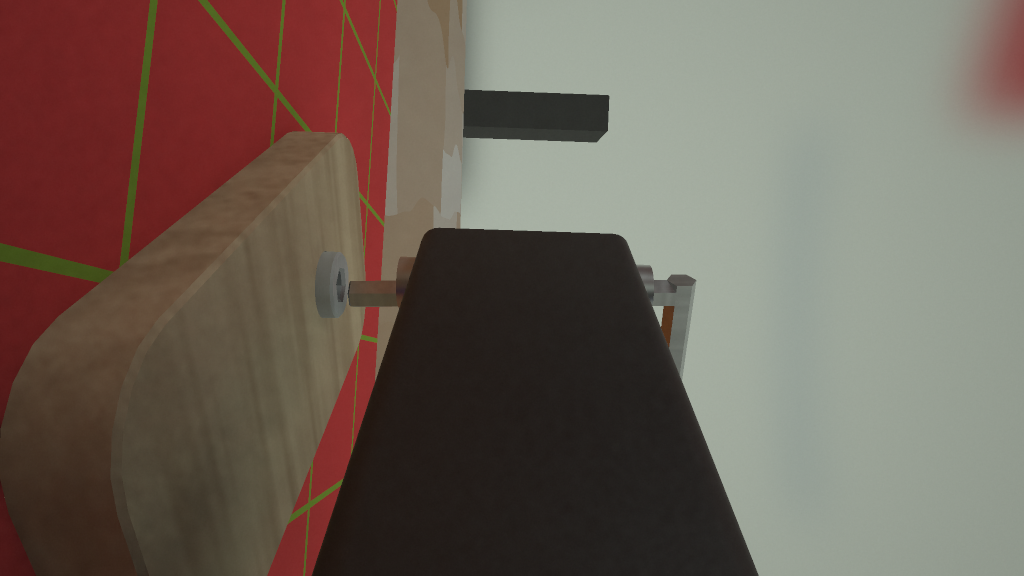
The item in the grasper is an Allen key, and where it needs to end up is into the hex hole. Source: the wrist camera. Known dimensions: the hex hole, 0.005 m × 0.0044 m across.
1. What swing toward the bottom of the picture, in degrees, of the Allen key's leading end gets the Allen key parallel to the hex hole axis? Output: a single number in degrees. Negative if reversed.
-2
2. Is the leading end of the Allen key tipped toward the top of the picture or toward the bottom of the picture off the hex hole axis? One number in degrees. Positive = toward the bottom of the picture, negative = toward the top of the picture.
2
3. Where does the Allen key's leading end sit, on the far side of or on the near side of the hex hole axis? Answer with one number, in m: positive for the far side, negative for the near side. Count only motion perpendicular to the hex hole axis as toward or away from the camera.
0.0008
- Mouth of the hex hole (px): (341, 285)
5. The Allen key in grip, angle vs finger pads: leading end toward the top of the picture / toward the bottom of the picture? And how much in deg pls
2° down
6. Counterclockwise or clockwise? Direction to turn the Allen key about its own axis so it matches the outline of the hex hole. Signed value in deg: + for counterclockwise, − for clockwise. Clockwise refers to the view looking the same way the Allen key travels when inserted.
0
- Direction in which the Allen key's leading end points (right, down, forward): [-1.00, 0.00, 0.00]
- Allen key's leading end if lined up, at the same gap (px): (350, 285)
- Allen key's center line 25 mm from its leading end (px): (506, 293)
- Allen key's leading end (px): (350, 293)
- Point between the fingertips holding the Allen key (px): (514, 287)
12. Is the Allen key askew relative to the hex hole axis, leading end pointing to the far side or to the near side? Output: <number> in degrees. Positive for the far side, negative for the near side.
1
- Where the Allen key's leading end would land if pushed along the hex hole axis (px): (342, 293)
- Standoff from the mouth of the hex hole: 0.0014 m
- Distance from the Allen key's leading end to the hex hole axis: 0.0016 m
